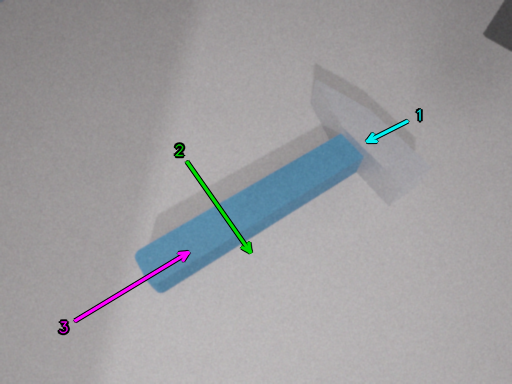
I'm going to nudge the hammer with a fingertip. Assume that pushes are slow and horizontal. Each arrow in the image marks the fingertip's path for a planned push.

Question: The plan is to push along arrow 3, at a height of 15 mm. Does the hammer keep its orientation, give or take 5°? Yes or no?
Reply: Yes
